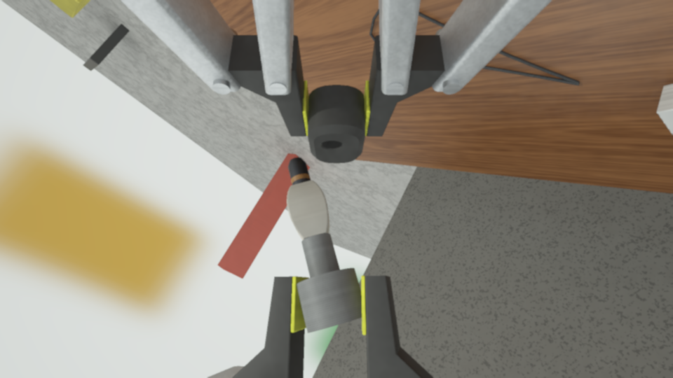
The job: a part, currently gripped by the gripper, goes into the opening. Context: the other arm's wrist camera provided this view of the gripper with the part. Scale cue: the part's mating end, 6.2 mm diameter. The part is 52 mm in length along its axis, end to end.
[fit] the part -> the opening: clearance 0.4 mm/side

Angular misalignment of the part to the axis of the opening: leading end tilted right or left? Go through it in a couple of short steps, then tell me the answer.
Leading end at (295, 160)
50 mm back along its center line: (335, 315)
If it were straight, that would be at (290, 321)
The difference has a component of 45.5 px right
At about 3.49 px/mm, that's 45.5 / 3.49 = 13.0 mm
Its rear end leans asin(13.0 / 50) = 15° that way, so its leading end points left
Final answer: left
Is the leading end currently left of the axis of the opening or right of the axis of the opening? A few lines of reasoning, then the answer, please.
Leading end at (295, 160), opening at (331, 145)
Gap along the axis ≈ 5.4 mm
Pushed straight in, it lands at (296, 145)
Its miss has a component of 35.5 px left
Scale that way ≈ 2.98 px/mm
Offset = 35.5 / 2.98 = 11.9 mm
Final answer: left
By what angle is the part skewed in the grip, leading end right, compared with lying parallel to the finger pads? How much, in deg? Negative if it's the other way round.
-16
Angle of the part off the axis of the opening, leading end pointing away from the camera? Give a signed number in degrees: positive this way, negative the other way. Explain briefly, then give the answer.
If it were straight, the part would be seen about 69° from end-on
It's seen about 64° from end-on
Its rear end leans 69 - 64 = 5° closer to the camera, so its leading end points farther from the camera
Final answer: 5
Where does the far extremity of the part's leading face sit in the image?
(296, 163)
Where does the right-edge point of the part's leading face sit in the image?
(302, 159)
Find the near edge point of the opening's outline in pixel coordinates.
(332, 141)
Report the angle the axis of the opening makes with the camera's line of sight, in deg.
67°
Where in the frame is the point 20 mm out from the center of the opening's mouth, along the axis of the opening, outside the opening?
(331, 203)
